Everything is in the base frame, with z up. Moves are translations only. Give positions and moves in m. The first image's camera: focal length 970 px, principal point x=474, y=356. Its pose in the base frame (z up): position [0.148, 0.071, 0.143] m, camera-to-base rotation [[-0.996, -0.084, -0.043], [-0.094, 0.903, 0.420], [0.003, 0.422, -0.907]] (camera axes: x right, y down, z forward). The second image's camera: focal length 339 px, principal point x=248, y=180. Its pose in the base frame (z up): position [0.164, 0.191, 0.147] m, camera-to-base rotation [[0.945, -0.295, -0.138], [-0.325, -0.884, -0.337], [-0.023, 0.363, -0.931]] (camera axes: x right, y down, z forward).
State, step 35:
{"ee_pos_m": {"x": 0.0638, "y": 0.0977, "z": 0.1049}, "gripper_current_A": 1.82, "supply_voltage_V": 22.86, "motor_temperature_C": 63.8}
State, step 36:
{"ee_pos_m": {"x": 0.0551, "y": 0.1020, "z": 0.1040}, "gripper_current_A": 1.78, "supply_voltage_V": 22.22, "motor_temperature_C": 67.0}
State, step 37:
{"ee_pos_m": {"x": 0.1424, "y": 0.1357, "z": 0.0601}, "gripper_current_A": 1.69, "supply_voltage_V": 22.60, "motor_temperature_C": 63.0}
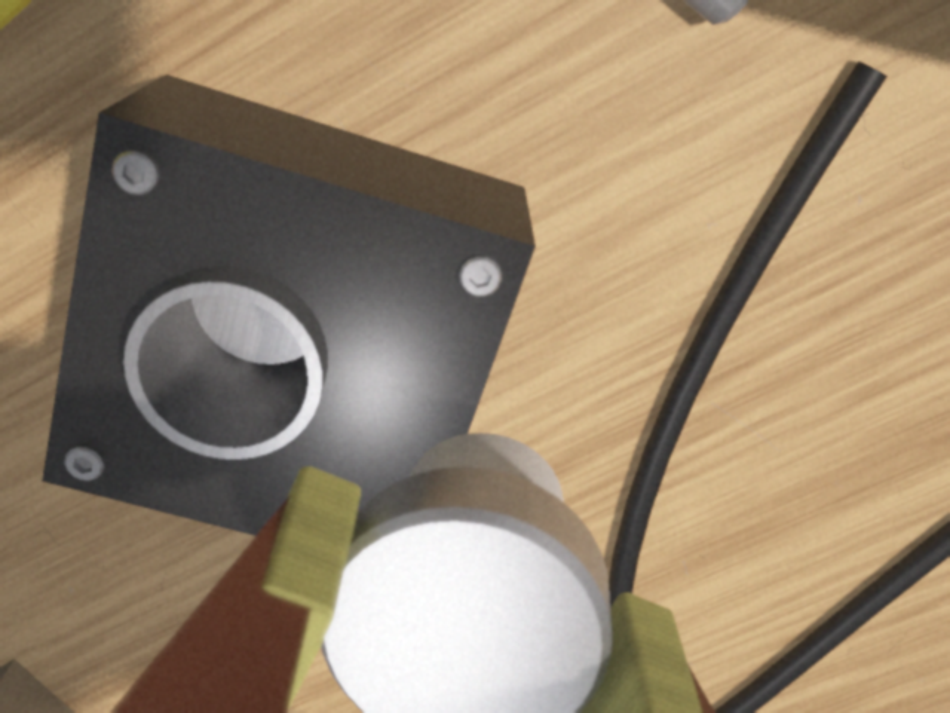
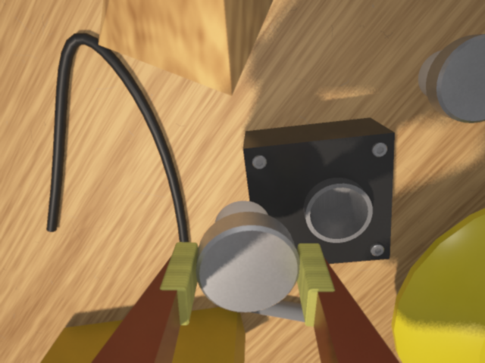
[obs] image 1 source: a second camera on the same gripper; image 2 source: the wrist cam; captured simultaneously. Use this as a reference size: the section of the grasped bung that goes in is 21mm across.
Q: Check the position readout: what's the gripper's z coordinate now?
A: 0.0601
